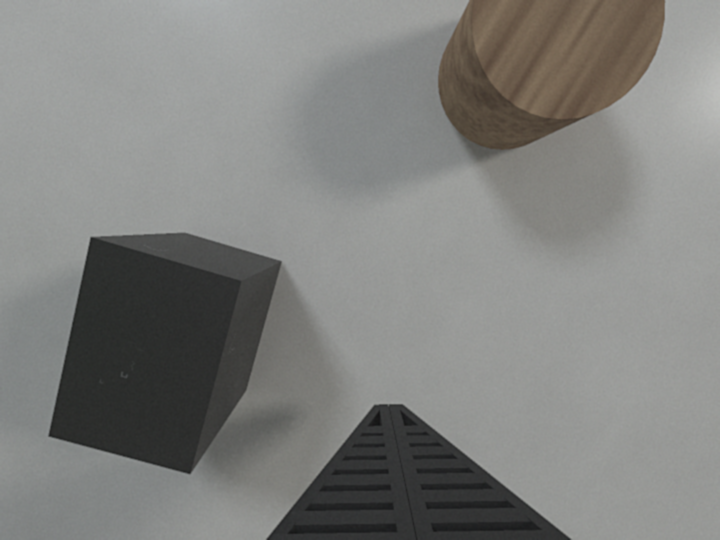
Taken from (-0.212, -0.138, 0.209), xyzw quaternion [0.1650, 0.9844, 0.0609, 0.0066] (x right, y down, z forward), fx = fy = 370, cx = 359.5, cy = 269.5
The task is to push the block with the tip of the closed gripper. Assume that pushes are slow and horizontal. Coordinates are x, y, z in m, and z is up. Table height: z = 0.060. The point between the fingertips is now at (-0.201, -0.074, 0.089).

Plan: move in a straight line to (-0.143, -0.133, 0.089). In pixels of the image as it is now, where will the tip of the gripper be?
(164, 308)

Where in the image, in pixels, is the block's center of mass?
(187, 332)

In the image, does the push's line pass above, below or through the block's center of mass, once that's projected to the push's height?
Above it

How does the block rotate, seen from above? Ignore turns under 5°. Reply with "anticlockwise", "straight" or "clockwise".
anticlockwise

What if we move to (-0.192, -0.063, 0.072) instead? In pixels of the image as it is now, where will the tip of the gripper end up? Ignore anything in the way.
(371, 421)
